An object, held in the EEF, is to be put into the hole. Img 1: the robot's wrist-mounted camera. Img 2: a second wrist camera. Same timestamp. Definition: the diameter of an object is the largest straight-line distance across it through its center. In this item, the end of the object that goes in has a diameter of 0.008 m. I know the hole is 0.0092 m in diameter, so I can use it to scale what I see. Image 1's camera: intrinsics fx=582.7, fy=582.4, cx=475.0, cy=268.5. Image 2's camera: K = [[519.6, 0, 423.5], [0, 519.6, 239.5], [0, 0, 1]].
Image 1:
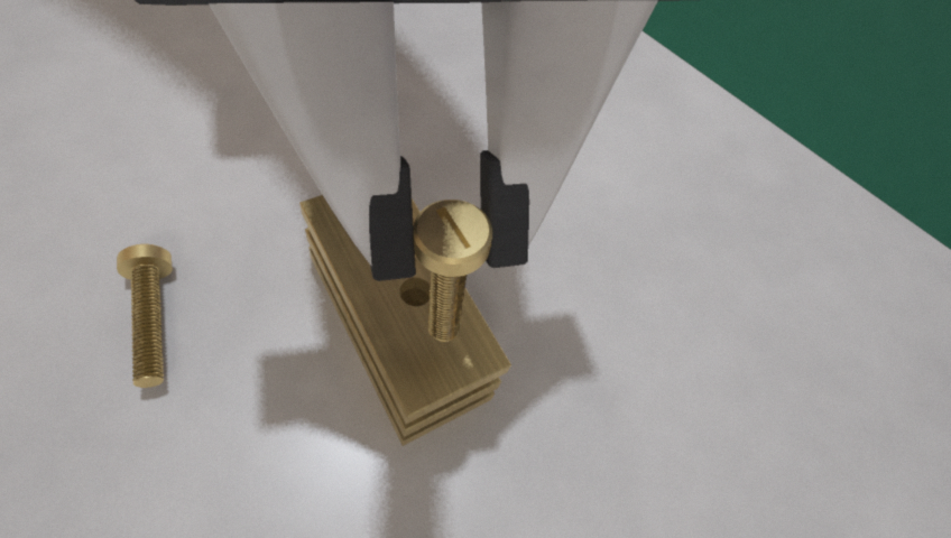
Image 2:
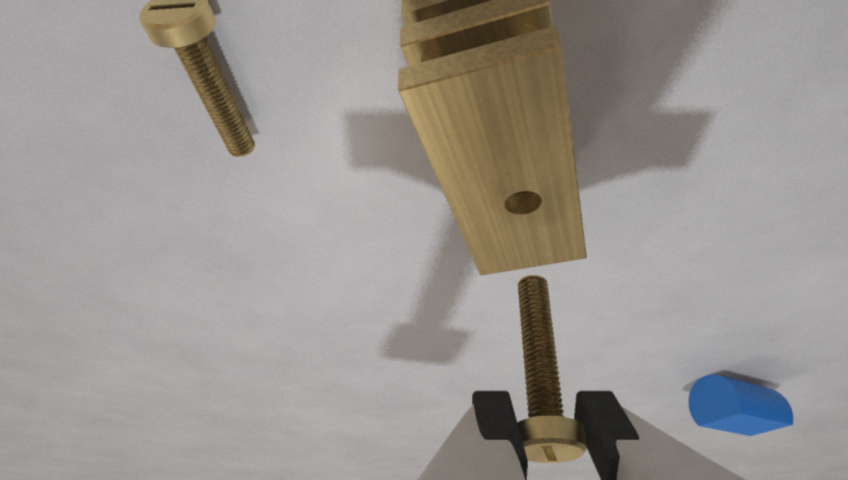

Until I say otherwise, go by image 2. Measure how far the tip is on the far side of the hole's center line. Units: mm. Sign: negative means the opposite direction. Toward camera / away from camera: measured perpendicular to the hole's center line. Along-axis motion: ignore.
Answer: 17.6
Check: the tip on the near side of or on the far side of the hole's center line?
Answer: Far side
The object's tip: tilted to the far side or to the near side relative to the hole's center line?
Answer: Far side
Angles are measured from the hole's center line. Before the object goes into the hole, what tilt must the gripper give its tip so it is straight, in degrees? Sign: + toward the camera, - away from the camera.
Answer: +4°
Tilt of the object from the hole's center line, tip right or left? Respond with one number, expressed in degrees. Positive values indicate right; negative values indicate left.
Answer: 2
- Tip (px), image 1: (443, 328)
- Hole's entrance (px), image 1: (415, 291)
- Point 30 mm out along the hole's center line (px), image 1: (422, 235)
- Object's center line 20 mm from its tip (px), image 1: (447, 288)
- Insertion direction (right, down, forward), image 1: [-0.14, 0.48, 0.86]
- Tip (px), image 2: (532, 282)
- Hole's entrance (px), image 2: (523, 203)
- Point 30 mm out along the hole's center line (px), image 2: (538, 310)
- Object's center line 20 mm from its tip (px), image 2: (539, 352)
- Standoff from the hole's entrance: 12.7 mm
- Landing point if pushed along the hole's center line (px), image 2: (526, 243)
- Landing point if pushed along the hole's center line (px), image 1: (439, 346)
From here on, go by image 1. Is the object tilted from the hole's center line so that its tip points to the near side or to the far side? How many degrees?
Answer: Near side, 2°
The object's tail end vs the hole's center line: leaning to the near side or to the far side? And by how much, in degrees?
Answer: Far side, 2°
